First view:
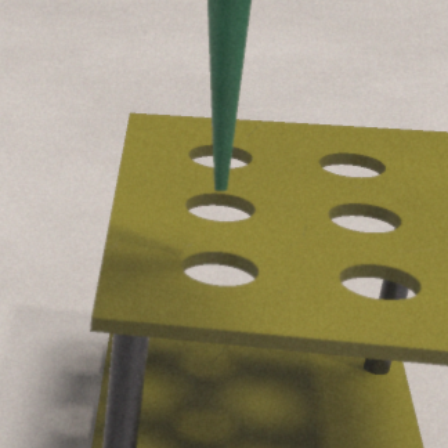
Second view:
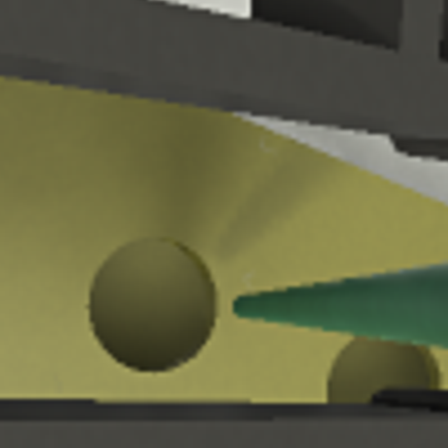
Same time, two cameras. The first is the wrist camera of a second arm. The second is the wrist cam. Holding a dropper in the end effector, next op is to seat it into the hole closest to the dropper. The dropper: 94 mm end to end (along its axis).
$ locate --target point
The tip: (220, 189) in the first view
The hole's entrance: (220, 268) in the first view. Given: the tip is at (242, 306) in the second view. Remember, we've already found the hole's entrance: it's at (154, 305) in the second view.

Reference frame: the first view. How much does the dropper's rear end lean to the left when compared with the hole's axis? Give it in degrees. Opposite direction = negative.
4.9
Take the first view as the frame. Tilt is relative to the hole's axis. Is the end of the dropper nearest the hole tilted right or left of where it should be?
right
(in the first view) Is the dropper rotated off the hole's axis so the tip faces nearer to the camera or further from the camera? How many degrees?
Nearer, 4.2 deg
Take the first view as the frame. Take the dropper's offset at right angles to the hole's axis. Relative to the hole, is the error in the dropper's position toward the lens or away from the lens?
Away from the lens
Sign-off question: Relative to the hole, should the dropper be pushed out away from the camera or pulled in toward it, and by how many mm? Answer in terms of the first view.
In toward the camera, 2.2 mm
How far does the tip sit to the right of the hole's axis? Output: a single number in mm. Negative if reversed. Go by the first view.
-1.4
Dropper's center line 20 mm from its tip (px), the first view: (227, 47)
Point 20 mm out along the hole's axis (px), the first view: (238, 137)
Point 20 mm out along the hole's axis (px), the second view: (258, 318)
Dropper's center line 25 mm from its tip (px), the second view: (420, 305)
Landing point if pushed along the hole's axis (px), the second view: (184, 299)
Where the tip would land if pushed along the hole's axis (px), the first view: (211, 260)
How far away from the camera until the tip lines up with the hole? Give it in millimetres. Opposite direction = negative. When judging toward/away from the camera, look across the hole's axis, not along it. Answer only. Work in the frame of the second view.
-2.5
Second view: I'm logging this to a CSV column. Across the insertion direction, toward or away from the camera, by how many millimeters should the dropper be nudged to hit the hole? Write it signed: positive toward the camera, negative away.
2.5
